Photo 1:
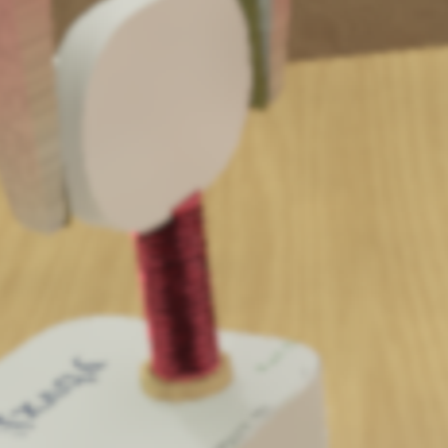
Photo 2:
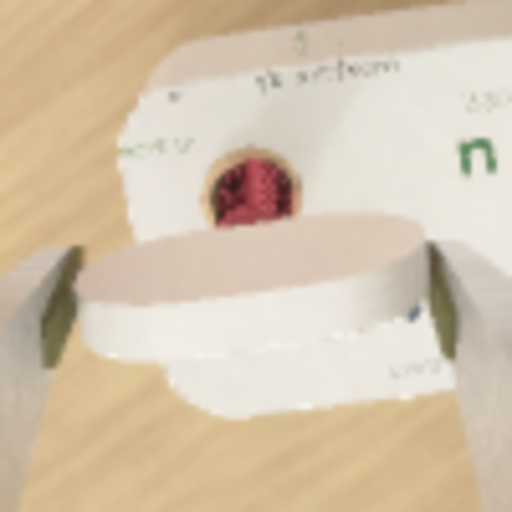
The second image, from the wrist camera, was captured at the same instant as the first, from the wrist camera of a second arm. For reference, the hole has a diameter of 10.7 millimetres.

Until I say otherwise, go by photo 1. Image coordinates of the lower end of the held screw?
(186, 365)
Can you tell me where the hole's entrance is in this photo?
(185, 365)
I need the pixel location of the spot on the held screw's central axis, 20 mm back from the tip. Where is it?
(169, 233)
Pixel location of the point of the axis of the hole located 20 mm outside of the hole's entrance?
(166, 229)
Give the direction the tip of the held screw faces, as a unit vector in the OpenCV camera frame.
[0.10, 0.80, 0.59]
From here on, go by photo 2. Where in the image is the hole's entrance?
(251, 201)
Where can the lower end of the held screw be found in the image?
(256, 194)
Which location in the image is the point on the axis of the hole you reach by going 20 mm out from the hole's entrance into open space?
(238, 255)
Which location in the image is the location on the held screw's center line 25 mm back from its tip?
(253, 248)
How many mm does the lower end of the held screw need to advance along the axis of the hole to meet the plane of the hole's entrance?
1 mm
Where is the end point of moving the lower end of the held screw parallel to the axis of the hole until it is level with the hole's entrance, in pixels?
(257, 193)
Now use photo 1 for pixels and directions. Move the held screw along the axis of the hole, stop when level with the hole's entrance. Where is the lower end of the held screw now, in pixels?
(187, 369)
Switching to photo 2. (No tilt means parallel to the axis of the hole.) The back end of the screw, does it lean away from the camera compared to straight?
No
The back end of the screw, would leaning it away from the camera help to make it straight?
Yes
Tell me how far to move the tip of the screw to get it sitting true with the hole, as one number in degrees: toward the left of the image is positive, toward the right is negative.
-2°
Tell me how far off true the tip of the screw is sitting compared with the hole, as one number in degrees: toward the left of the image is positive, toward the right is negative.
2°
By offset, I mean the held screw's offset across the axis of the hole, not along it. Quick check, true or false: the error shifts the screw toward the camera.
True
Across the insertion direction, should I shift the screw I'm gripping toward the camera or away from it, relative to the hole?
I should shift it away from the camera.
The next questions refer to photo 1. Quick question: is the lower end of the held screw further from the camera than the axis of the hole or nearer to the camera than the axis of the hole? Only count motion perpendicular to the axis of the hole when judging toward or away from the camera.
nearer
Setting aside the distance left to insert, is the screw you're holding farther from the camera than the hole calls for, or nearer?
Nearer
